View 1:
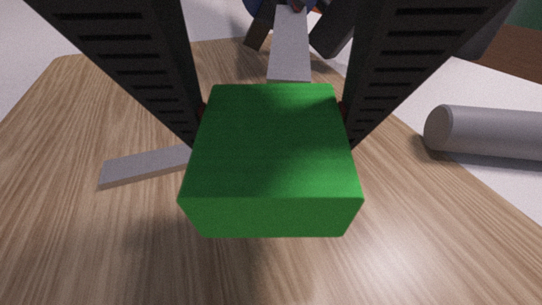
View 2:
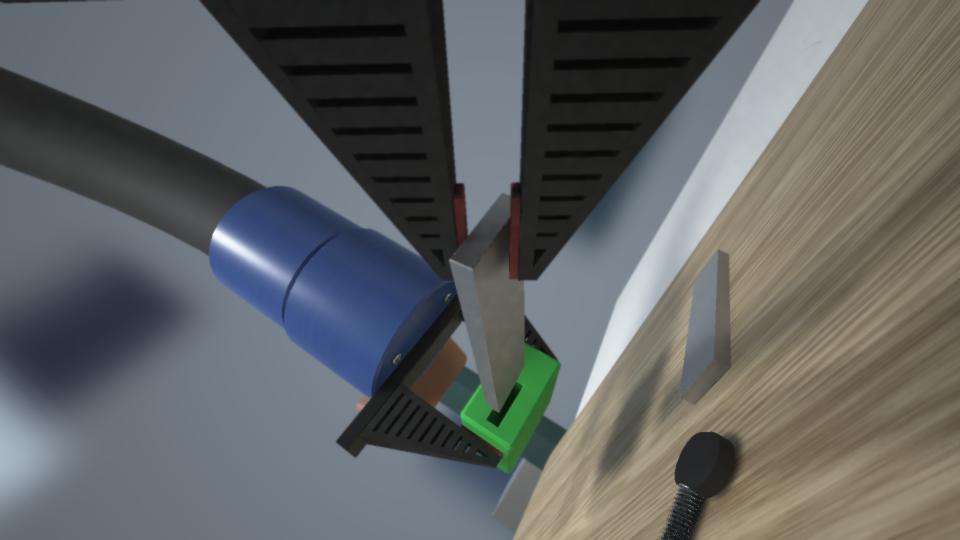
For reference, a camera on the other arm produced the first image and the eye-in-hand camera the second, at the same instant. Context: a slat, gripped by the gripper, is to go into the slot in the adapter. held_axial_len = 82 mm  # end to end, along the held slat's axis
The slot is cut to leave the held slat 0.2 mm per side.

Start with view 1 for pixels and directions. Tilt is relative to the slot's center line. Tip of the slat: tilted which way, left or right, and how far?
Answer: 3° to the left

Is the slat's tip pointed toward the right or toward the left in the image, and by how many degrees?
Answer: Toward the left, 3°

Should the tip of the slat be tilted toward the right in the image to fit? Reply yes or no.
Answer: yes
